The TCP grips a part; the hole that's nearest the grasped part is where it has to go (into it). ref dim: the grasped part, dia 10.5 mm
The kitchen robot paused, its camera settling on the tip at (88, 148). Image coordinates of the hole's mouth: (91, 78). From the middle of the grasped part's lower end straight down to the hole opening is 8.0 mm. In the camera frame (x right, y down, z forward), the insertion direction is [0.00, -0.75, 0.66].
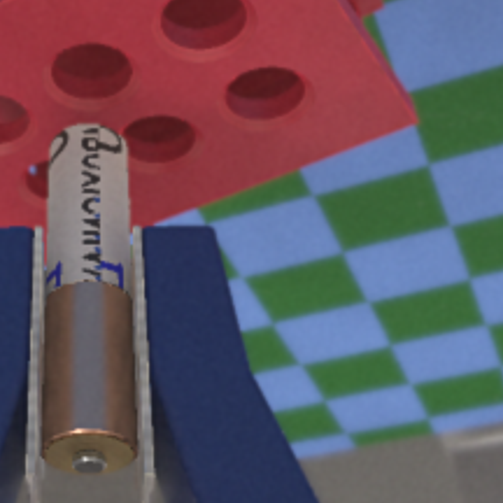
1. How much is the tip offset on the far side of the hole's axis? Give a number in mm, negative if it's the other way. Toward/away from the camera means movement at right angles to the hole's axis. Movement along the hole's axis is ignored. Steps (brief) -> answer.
Tip at (88, 148), hole at (91, 78)
Gap along the axis ≈ 8.0 mm
Pushed straight in, it lands at (87, 104)
Its miss has a component of 26.0 px to the far side
Scale that way ≈ 4.83 px/mm
Offset = 26.0 / 4.83 = 5.4 mm
Answer: 5.4
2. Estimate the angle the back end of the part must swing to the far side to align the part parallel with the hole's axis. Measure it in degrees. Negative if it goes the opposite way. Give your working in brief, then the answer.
Tip at (88, 148)
30 mm back along its center line: (88, 340)
If it were straight, that would be at (90, 346)
The difference has a component of 5.6 px to the near side
At about 4.2 px/mm, that's 5.6 / 4.2 = 1.3 mm
Its back end leans asin(1.3 / 30) = 2° that way, so its tip points to the far side
Answer: 2
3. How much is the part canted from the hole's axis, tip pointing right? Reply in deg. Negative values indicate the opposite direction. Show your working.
Tip at (88, 148)
30 mm back along its center line: (88, 340)
If it were straight, that would be at (90, 346)
The difference has a component of 1.2 px left
At about 8.58 px/mm, that's 1.2 / 8.58 = 0.1 mm
Its back end leans asin(0.1 / 30) = 0° that way
Answer: 0
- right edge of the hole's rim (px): (132, 78)
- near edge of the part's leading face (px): (87, 122)
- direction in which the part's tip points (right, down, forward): [0.01, -0.72, 0.70]
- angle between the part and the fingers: 1 deg
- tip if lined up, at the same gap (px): (92, 122)
